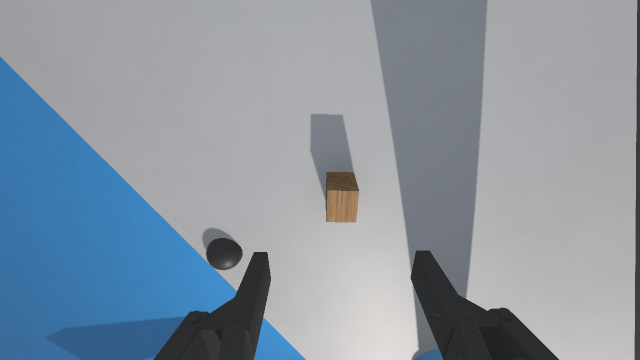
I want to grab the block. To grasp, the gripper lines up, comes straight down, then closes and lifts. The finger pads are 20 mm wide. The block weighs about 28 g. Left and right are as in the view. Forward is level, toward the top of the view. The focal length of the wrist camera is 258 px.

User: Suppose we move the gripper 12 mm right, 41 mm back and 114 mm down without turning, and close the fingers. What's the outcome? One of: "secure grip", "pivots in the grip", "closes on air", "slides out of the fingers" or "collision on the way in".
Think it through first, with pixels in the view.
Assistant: Open fingertips: (305, 209) and (381, 208)
Their height above the table: 44 mm
Way in: clear.
Between the pads: nothing. They close 2 mm short of it.
Answer: closes on air

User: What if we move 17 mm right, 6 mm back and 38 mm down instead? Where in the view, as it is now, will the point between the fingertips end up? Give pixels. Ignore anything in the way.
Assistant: (362, 229)

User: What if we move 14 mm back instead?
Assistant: (340, 285)

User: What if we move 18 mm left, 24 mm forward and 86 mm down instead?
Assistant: (310, 158)

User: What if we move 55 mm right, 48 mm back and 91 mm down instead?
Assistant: (392, 229)
